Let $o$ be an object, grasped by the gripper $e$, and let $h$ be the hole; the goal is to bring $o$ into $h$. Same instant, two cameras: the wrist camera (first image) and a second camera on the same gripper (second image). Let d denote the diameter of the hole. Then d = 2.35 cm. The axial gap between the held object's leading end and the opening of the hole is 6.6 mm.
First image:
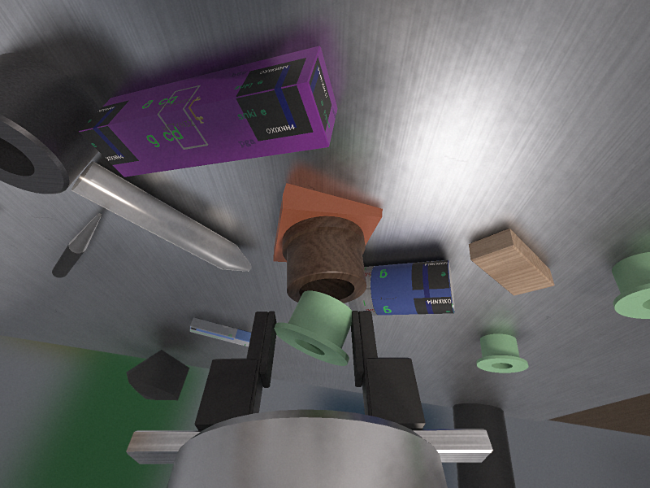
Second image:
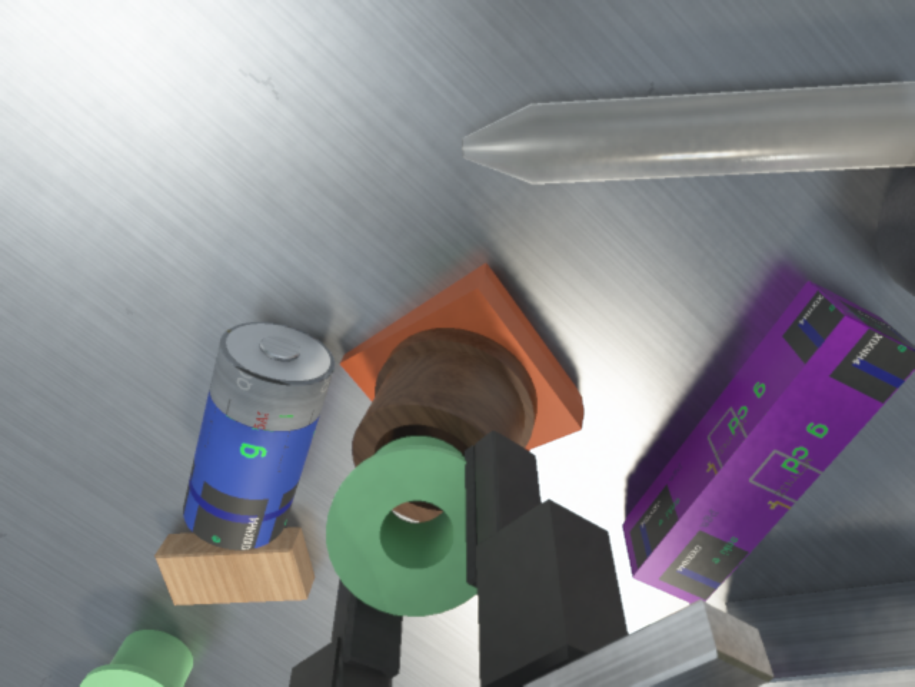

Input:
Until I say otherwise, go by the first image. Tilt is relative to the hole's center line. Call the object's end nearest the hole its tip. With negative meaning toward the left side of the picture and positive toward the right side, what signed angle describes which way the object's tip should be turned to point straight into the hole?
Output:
-27°
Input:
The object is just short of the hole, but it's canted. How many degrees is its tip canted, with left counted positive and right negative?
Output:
-27°
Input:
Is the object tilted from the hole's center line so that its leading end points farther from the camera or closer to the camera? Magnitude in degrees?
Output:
Closer, 1°
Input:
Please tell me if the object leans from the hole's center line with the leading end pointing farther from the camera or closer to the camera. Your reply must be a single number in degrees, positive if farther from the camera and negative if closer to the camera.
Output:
-1
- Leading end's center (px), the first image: (328, 305)
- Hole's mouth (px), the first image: (326, 291)
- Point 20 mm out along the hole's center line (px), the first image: (330, 338)
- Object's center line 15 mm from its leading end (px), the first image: (312, 339)
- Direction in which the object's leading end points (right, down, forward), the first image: [0.40, -0.79, 0.47]
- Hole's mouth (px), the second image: (427, 469)
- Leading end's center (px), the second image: (418, 492)
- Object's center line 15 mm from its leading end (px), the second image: (417, 526)
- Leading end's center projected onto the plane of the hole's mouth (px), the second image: (427, 469)
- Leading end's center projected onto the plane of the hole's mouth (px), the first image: (326, 291)
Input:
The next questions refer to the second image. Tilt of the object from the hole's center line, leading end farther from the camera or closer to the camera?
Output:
Farther
